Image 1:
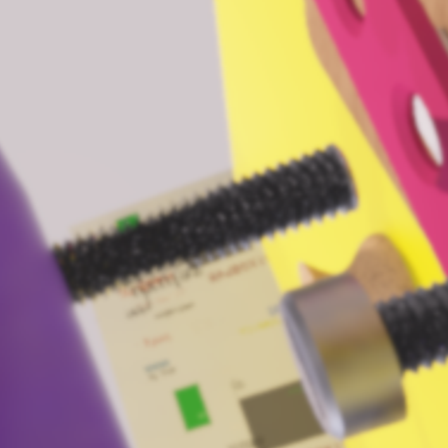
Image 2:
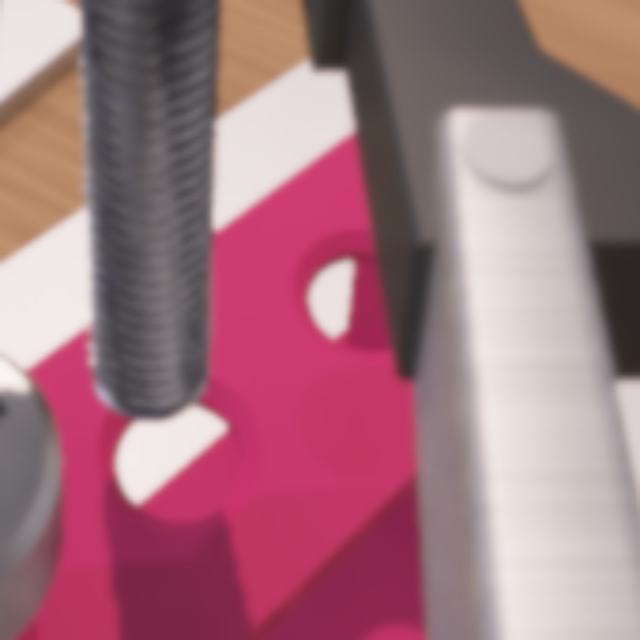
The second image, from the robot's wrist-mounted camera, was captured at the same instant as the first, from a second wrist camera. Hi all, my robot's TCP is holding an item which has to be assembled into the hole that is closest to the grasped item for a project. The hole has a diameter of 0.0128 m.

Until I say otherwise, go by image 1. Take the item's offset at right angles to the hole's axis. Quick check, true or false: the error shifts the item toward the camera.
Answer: False
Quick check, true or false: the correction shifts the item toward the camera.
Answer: True
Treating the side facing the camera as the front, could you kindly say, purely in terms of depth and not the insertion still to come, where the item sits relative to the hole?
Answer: Behind it
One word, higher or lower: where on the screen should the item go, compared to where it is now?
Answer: higher
